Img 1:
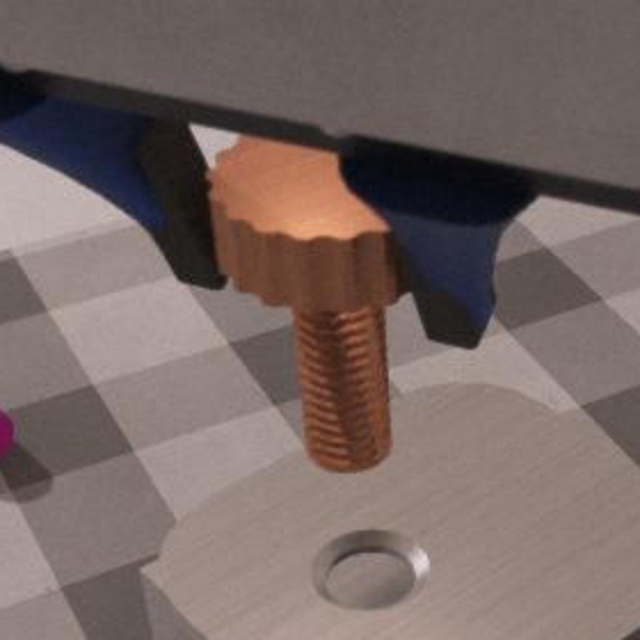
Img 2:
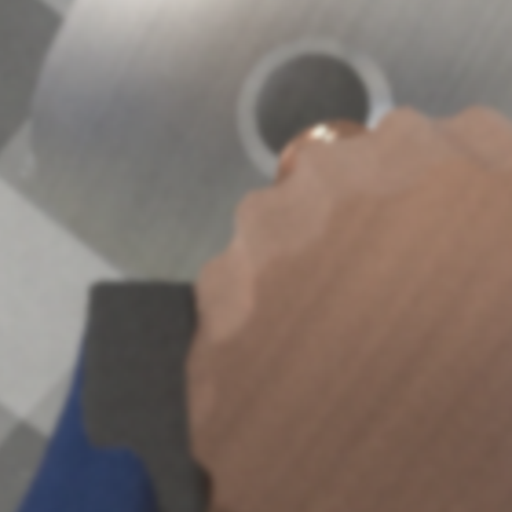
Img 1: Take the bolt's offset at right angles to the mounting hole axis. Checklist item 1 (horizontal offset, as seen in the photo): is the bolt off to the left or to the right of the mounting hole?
Left
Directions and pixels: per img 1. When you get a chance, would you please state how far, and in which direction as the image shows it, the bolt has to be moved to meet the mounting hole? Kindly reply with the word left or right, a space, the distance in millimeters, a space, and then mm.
right 1.8 mm
